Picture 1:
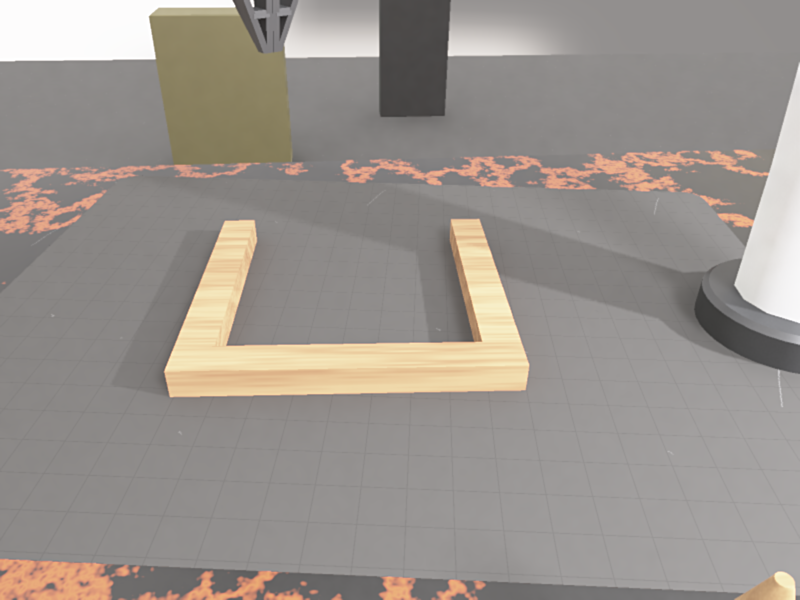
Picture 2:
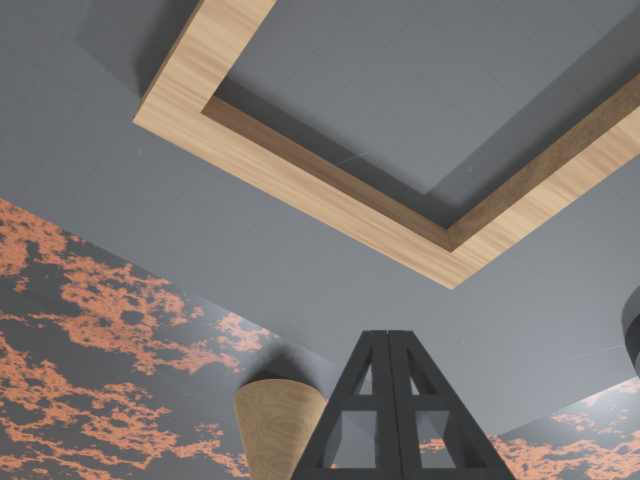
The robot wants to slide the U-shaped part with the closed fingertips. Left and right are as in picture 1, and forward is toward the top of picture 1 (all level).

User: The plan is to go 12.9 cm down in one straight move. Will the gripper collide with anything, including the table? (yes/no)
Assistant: no
